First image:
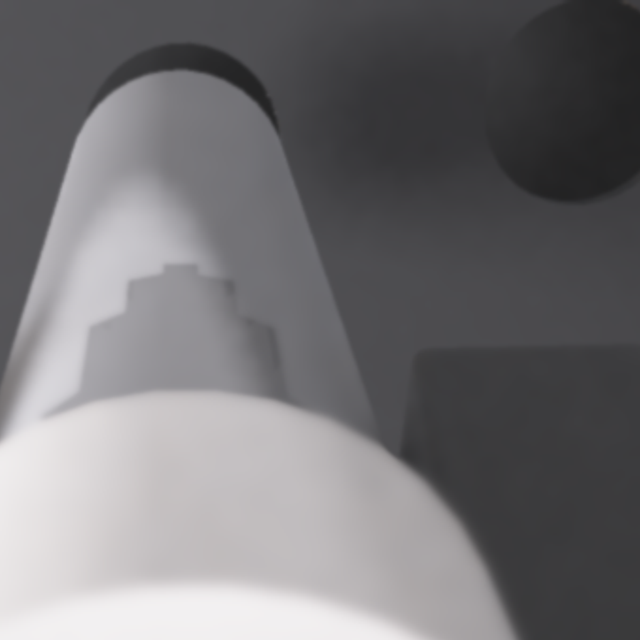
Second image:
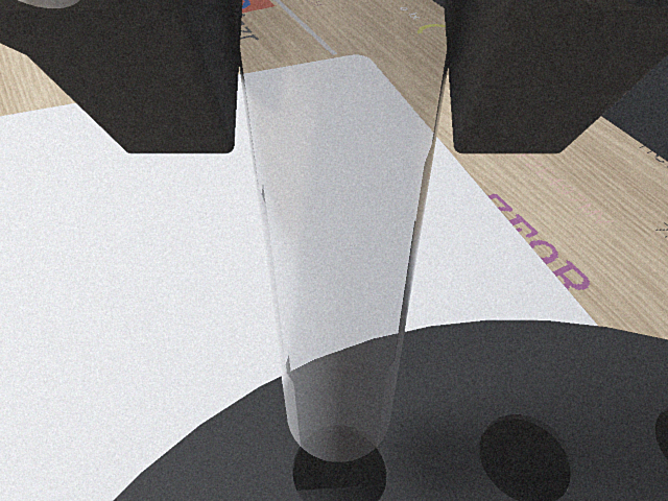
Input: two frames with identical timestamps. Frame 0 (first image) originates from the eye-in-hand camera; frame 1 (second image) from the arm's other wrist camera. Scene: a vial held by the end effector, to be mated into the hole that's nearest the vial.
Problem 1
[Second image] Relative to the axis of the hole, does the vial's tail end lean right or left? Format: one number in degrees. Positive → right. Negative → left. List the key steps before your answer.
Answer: Leading end at (338, 413)
50 mm back along its center line: (341, 231)
If it were straight, that would be at (353, 221)
The difference has a component of 11.1 px left
At about 8.08 px/mm, that's 11.1 / 8.08 = 1.4 mm
Its tail end leans asin(1.4 / 50) = 2° that way, so its leading end points right
Answer: -2
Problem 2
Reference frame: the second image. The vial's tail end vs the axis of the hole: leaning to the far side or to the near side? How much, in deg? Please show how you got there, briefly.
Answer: If it were straight, the vial would be seen about 28° from end-on
It's seen about 26° from end-on
Its tail end leans 28 - 26 = 2° to the near side, so its leading end points to the far side
Answer: Near side, 2°
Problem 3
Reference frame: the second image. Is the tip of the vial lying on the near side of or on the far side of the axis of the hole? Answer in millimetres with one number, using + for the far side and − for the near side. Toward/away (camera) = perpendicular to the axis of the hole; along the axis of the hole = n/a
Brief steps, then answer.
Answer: Leading end at (338, 413), hole at (340, 469)
Gap along the axis ≈ 24.2 mm
Pushed straight in, it lands at (334, 466)
Its miss has a component of 2.4 px to the far side
Scale that way ≈ 4.53 px/mm
Offset = 2.4 / 4.53 = 0.5 mm
Answer: 0.5
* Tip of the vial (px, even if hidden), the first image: (177, 181)
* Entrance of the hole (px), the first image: (181, 147)
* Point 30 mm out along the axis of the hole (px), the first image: (194, 200)
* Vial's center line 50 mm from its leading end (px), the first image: (180, 355)
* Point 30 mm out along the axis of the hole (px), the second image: (346, 401)
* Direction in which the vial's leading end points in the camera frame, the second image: [0.00, 0.66, 0.75]
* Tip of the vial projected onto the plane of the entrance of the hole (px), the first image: (169, 141)
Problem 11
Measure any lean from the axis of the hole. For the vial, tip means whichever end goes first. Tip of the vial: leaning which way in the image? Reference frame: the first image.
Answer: Right
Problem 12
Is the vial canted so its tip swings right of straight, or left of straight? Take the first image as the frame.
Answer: Right
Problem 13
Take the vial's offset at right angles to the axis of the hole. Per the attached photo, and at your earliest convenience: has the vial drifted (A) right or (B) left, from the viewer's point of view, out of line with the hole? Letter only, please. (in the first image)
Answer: B
